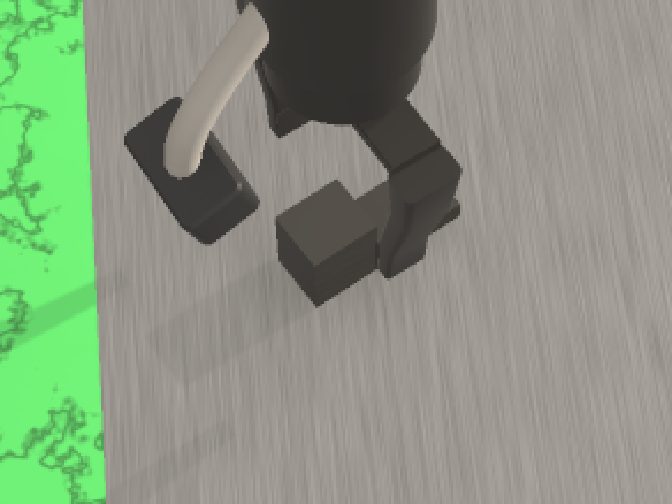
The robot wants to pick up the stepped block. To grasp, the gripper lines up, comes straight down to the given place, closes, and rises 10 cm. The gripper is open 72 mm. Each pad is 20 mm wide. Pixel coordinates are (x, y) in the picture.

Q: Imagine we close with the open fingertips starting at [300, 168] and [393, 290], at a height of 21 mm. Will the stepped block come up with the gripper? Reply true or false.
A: true
